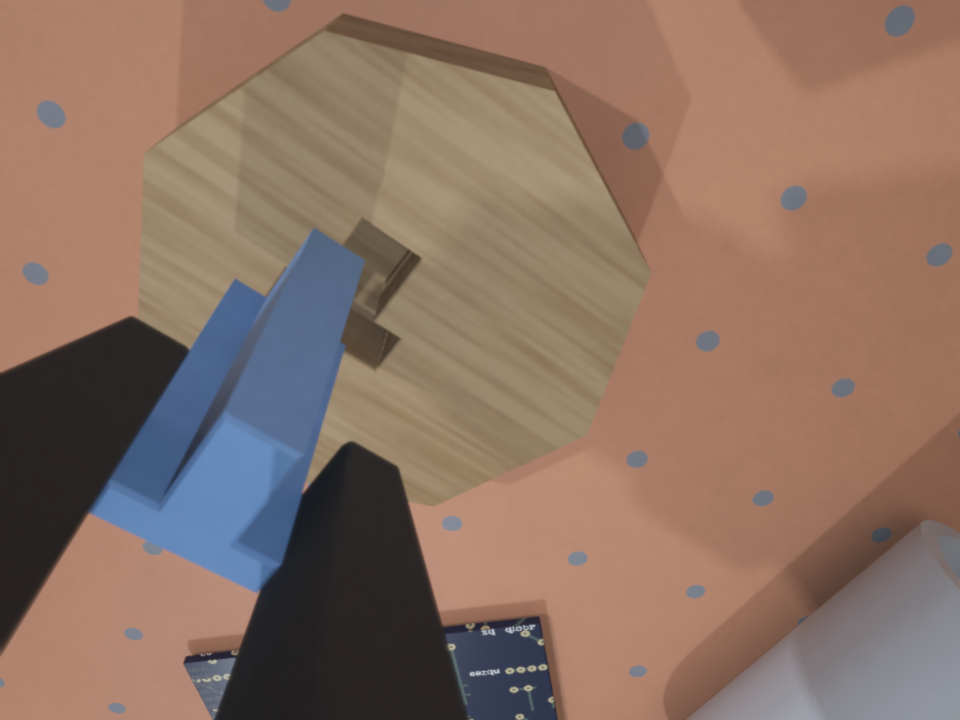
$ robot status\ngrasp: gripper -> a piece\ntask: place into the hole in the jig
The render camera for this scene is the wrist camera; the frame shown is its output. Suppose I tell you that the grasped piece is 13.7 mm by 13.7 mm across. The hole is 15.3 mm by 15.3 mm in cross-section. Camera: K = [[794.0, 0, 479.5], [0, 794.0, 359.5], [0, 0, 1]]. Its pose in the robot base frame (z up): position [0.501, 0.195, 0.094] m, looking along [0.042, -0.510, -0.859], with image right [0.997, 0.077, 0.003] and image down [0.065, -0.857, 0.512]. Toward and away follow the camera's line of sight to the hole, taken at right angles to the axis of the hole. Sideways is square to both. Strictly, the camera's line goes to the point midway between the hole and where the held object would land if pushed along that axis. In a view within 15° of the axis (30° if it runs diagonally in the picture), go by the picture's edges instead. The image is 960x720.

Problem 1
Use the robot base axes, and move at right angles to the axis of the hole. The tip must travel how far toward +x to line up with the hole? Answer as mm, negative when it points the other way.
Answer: 4.6
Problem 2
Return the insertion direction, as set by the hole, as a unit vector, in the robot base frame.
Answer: [0.00, 0.00, -1.00]
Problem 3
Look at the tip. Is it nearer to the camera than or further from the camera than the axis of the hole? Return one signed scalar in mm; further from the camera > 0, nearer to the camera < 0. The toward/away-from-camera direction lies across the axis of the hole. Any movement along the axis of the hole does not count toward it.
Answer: -0.2
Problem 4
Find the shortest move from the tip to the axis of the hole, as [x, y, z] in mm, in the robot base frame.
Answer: [4.6, -1.8, 0.0]
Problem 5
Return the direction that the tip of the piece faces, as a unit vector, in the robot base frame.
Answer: [0.00, 0.00, -1.00]
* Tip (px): (306, 290)
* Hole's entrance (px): (355, 289)
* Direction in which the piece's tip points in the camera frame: [0.00, -0.51, 0.86]
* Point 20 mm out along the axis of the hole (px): (326, 385)
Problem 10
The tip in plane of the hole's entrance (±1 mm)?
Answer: No
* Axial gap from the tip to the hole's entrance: 4.6 mm
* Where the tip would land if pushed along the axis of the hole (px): (314, 272)
